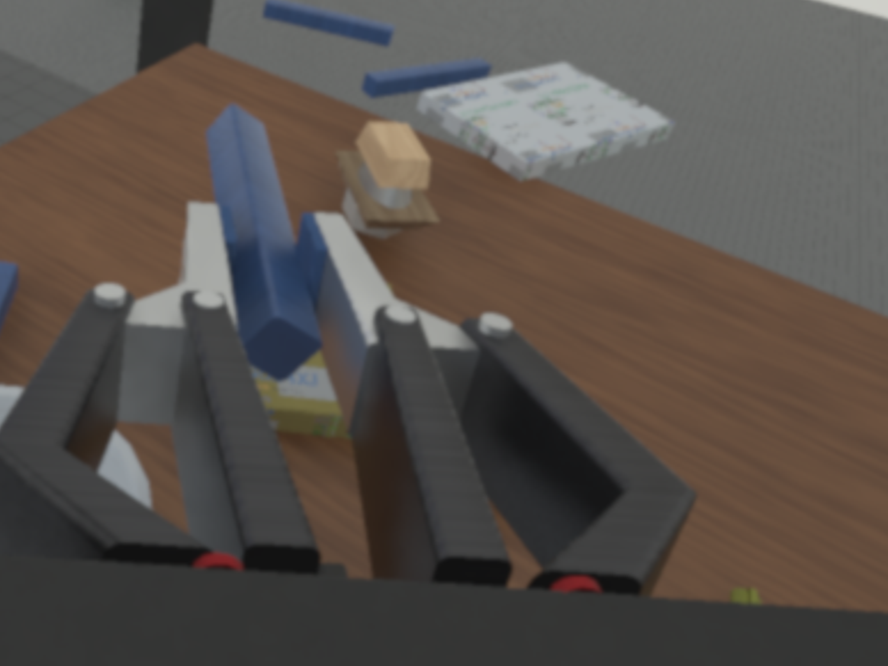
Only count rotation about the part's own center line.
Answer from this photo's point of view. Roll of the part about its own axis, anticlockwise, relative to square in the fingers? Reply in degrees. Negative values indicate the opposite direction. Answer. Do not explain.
-32
